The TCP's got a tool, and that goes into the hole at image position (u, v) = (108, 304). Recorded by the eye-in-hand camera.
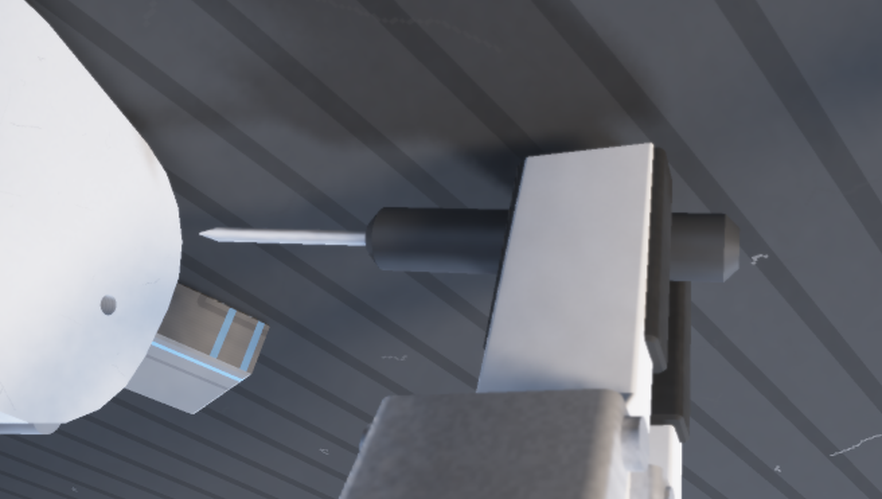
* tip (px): (200, 233)
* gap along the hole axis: 5 mm
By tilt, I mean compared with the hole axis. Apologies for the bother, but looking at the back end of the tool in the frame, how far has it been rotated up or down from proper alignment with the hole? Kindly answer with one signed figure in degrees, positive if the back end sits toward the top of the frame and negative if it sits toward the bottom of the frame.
-3.8°
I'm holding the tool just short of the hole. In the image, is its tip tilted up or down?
Up
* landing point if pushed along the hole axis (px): (171, 235)
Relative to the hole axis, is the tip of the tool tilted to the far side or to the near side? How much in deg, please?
near side, 0.9 deg
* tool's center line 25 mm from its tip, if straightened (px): (342, 226)
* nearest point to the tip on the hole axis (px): (139, 303)
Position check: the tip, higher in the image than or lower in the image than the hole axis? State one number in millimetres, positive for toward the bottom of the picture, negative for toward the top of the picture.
-10
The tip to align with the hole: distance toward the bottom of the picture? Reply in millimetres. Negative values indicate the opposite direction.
10
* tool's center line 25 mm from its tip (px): (343, 237)
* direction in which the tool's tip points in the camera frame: [-0.98, -0.03, 0.20]
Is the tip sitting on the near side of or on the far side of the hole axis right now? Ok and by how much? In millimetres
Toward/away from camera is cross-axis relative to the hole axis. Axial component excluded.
far side, 14 mm
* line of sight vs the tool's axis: 54.2 deg
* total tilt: 4.0 deg
